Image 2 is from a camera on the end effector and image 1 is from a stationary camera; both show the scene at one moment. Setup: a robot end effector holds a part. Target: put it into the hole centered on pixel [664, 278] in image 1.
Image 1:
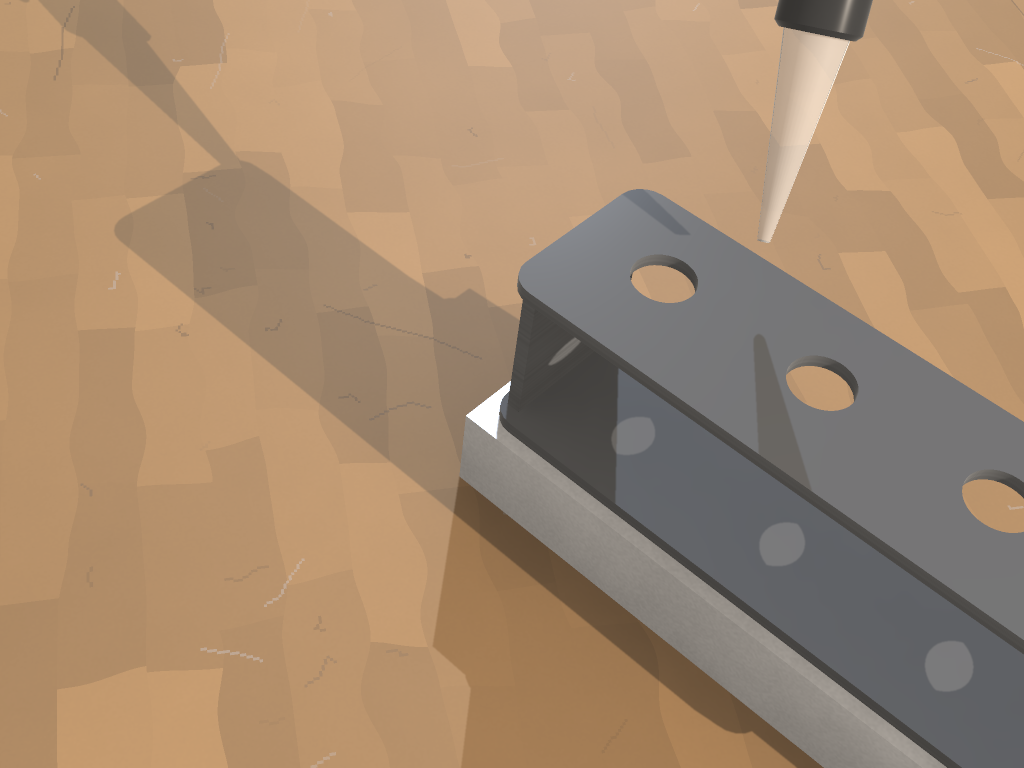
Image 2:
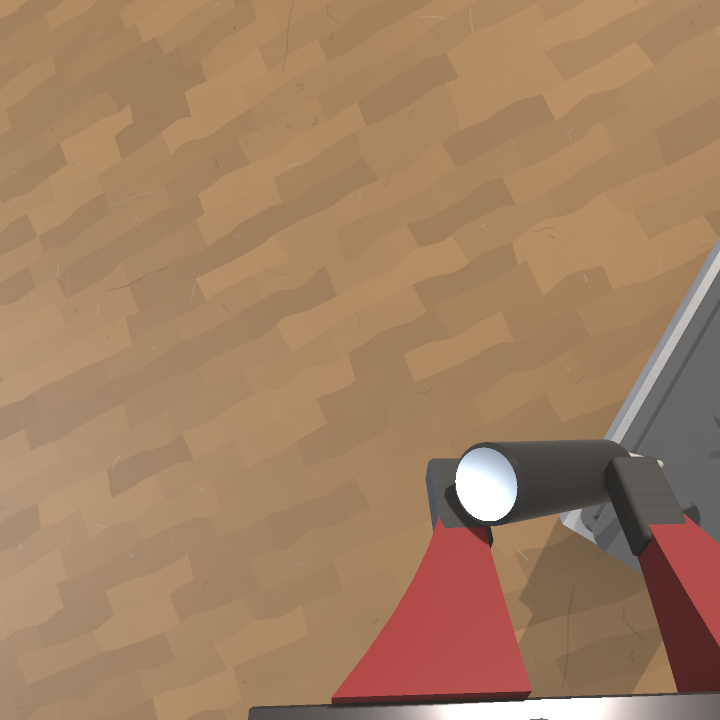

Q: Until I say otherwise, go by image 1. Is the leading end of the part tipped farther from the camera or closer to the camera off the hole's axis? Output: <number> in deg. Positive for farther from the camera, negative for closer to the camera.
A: -31

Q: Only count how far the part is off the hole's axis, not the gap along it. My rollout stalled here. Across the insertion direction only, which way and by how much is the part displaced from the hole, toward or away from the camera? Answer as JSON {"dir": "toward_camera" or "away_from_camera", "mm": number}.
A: {"dir": "away_from_camera", "mm": 7.7}

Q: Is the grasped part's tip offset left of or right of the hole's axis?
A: Right

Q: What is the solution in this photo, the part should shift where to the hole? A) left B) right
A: A
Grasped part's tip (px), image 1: x=763, y=241
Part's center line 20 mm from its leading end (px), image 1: x=792, y=130
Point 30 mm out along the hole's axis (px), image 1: x=698, y=147
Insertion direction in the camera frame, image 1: [-0.10, 0.65, 0.75]
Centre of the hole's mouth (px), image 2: x=679, y=517
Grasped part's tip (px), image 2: x=659, y=464
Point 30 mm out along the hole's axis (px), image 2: x=711, y=535
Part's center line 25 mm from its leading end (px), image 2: x=624, y=468
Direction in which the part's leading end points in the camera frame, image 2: [0.71, 0.08, 0.70]
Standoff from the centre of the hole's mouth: 8.1 mm
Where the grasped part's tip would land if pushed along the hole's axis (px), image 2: x=652, y=462
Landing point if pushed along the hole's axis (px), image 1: x=752, y=273
